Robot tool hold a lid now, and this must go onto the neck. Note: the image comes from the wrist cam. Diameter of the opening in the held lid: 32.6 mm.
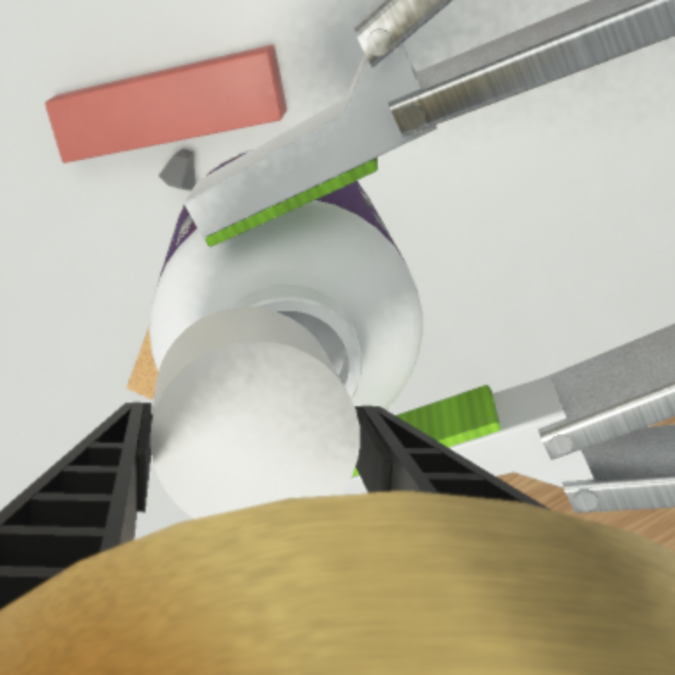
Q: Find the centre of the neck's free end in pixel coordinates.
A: (286, 368)
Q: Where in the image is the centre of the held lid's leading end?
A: (244, 393)
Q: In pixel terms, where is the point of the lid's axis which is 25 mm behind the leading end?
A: (253, 438)
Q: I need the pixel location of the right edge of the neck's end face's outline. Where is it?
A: (359, 365)
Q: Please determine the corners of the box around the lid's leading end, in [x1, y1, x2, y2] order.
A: [156, 307, 334, 475]
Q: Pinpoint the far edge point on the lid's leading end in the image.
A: (249, 476)
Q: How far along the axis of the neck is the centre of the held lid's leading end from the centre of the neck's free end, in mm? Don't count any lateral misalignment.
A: 13.5 mm
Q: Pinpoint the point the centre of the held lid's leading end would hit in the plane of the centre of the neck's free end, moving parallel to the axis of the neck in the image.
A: (244, 366)
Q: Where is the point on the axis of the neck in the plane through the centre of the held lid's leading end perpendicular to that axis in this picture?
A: (289, 395)
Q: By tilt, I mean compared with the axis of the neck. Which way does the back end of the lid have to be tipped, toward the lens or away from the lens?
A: Away from the lens
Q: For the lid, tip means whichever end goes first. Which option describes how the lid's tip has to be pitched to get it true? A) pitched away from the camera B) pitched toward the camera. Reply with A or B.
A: B
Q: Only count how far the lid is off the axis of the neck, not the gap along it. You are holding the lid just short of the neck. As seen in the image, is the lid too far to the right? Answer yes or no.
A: No
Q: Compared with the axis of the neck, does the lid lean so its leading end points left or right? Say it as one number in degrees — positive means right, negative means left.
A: -4
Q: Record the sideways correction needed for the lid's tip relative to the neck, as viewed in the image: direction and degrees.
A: Right, 4°
